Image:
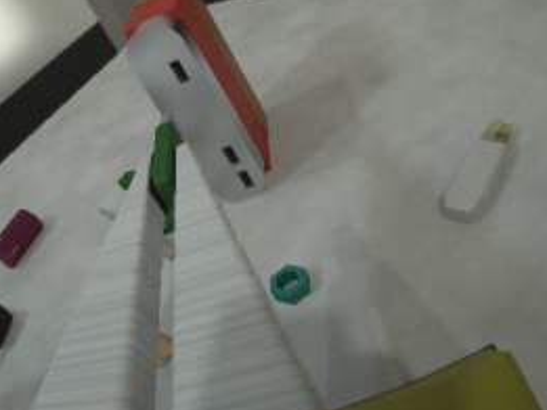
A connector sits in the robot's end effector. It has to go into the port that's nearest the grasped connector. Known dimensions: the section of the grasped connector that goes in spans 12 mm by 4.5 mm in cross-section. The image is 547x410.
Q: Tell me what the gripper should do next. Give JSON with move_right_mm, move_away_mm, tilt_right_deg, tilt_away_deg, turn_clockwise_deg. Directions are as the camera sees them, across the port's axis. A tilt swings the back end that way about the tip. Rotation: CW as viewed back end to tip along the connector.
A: {"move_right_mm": -1.6, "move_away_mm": -2.7, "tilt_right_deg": -5, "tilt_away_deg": 4, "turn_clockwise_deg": -3}
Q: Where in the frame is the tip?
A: [172, 123]
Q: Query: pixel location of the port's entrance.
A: [179, 71]
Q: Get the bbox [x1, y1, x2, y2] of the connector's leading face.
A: [161, 110, 183, 135]
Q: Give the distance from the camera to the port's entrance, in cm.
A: 24.1 cm
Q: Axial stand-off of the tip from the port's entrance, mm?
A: 42 mm
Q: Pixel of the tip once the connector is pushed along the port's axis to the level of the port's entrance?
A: [181, 77]
